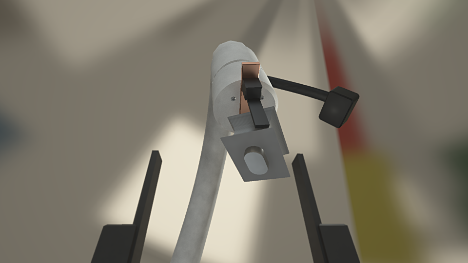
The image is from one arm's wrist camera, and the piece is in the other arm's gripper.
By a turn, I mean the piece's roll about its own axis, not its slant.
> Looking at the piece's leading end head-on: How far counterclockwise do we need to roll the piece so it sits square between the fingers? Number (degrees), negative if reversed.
-23
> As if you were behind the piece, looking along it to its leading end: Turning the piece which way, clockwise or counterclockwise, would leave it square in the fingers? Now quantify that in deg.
23° counterclockwise
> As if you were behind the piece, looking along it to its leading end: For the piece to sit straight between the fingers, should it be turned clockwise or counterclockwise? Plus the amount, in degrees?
23° counterclockwise
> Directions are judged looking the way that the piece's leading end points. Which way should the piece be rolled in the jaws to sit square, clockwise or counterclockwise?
Counterclockwise
